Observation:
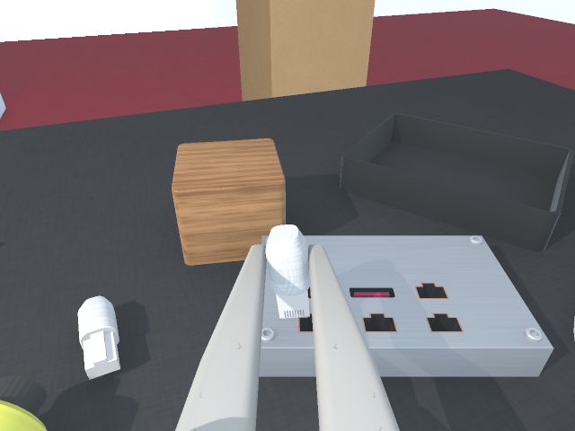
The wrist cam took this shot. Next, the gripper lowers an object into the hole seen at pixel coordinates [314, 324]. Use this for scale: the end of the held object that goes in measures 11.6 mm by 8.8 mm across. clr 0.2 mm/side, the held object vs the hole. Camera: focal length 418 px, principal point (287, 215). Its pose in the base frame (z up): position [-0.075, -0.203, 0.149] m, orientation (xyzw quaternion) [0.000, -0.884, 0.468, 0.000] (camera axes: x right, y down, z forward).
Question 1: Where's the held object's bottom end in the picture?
(294, 311)

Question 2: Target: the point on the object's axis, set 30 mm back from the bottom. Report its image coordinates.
(286, 250)

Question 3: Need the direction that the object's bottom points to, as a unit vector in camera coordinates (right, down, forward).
[0.11, 0.85, 0.52]

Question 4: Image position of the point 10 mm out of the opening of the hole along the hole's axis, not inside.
(315, 307)

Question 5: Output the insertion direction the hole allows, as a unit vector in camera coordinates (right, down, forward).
[0.00, 0.83, 0.56]

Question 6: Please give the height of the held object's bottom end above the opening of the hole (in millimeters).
8 mm

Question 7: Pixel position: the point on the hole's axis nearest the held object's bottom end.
(315, 310)

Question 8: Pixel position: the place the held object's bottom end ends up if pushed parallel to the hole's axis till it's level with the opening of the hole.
(294, 325)

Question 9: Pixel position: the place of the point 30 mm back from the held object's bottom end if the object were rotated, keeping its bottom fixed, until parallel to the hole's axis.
(295, 251)

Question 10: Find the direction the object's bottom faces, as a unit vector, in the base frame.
[-0.11, 0.04, -0.99]

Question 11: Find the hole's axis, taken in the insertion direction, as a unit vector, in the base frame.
[0.00, 0.00, -1.00]

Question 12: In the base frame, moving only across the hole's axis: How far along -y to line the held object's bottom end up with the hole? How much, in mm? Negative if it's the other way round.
0

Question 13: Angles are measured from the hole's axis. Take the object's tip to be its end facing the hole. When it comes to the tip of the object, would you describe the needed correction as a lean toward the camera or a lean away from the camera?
Away

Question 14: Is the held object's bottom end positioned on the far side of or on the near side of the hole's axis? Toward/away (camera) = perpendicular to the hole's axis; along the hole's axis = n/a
near side

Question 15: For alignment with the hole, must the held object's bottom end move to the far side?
yes

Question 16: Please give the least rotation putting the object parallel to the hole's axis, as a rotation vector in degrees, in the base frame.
[-2, -6, 0]

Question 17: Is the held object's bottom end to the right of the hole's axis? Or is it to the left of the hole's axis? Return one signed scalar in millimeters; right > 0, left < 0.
-8

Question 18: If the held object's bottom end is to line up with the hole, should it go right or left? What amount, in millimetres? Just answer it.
right, 8 mm

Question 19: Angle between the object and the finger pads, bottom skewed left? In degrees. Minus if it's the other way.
-6

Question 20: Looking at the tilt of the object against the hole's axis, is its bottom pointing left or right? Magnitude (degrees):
right, 6 degrees
